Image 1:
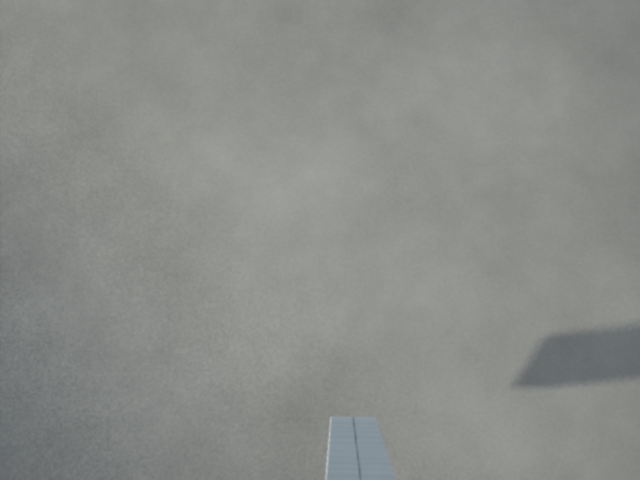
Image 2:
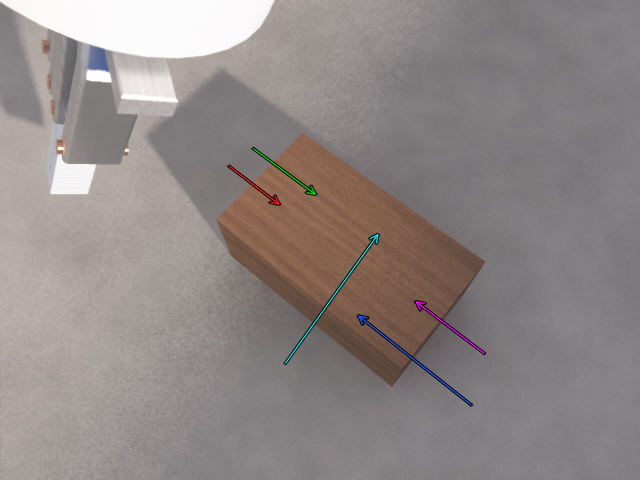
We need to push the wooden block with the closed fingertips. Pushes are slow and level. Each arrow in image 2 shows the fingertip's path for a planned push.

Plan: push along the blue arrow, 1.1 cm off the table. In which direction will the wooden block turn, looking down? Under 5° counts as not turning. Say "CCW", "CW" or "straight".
CW
